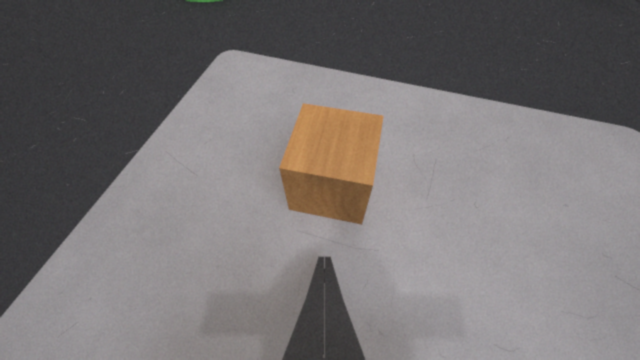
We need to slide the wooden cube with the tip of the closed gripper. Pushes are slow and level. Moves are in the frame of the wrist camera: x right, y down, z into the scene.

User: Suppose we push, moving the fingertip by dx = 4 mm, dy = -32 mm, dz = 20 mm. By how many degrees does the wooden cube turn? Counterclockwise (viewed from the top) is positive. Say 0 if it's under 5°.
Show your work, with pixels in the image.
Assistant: The push goes from (324, 263) to (331, 196).
In the image, it goes mostly up.
The center of mass is at (333, 165). Projected to the push's height, it's at (332, 180).
The push's line passes through the center of mass.
Pushing up, through the center of mass, slides it with almost no turn.
Answer: 0

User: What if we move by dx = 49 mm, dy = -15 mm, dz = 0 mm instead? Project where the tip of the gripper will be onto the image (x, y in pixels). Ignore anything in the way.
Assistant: (423, 233)
